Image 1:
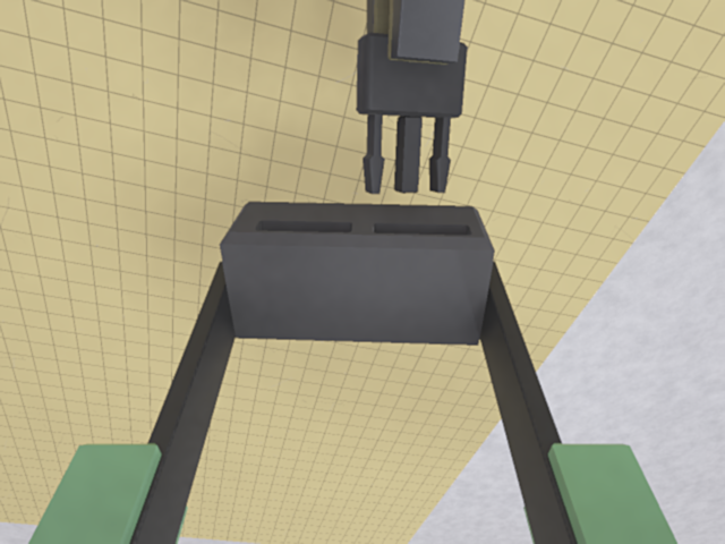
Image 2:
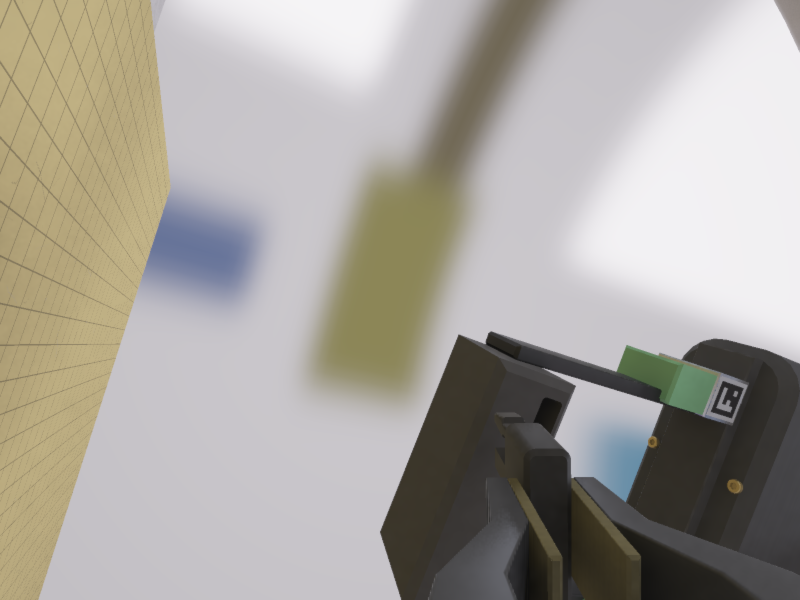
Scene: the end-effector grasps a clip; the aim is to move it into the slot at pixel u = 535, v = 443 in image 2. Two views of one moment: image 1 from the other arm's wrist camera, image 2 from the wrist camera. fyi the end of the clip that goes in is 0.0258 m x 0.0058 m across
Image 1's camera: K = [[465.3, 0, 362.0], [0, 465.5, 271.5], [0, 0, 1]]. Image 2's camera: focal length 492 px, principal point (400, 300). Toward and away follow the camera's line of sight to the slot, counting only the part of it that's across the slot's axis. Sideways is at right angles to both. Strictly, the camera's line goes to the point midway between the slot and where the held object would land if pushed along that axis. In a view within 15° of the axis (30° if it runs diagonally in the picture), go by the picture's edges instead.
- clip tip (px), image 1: (405, 192)
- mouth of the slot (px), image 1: (421, 228)
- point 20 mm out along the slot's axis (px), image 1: (427, 157)
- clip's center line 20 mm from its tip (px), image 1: (409, 119)
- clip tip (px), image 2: (505, 456)
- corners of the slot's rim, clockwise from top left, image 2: (543, 396), (563, 403), (527, 489), (508, 483)
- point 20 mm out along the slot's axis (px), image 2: (576, 477)
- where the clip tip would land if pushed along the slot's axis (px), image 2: (496, 446)
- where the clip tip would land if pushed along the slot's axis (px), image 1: (404, 211)
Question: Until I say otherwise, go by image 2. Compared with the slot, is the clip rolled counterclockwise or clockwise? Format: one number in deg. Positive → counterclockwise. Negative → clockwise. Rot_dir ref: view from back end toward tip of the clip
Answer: +22
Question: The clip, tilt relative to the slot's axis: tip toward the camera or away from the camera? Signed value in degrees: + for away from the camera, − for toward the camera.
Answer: +14
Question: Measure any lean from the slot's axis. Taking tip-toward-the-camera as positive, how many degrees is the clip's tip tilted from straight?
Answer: -14 degrees
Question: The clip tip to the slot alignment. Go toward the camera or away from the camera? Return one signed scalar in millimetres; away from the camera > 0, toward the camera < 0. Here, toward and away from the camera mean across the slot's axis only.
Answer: +9
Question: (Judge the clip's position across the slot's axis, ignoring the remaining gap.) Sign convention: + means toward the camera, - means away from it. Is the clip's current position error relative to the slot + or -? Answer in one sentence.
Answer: The error is +.
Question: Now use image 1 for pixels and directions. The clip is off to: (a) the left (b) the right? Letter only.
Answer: a
